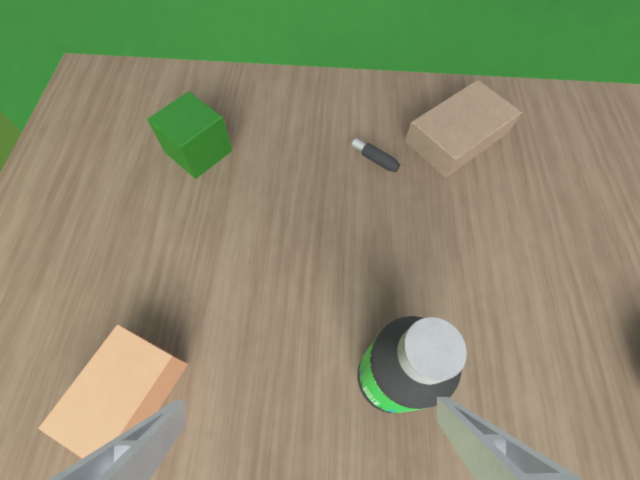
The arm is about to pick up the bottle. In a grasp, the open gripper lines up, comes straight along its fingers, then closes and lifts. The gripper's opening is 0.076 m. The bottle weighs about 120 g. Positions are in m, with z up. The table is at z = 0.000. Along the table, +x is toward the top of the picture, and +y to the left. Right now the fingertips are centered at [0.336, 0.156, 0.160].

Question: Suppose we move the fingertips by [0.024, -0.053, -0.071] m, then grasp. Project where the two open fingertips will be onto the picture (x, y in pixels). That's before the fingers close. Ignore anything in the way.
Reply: [342, 364] and [492, 362]

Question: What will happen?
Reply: It's held firmly, and lifts cleanly.
